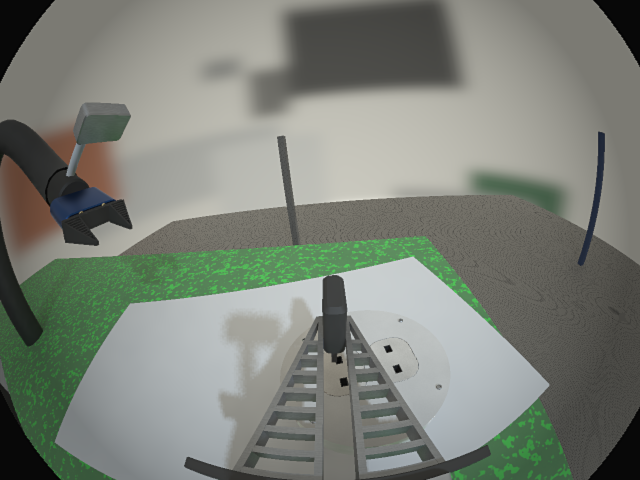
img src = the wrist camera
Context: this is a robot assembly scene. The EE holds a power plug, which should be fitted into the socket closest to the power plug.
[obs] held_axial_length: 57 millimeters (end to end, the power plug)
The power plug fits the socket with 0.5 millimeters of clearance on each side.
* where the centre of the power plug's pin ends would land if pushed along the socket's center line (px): (335, 360)
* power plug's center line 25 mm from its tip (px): (333, 326)
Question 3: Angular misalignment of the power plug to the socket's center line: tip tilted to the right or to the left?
left
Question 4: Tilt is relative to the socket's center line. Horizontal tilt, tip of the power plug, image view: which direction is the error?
Left
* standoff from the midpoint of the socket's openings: 16.8 mm
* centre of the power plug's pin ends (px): (333, 348)
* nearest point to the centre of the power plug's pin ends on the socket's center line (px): (340, 358)
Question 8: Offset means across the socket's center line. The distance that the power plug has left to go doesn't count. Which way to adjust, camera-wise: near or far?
Near.
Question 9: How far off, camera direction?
10.9 mm too far from the camera.
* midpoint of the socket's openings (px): (341, 370)
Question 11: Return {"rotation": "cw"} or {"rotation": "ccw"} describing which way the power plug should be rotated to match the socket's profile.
{"rotation": "ccw"}
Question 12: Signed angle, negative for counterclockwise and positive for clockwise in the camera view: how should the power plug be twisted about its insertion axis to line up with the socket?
-8°
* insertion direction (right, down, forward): [0.10, 0.92, 0.38]
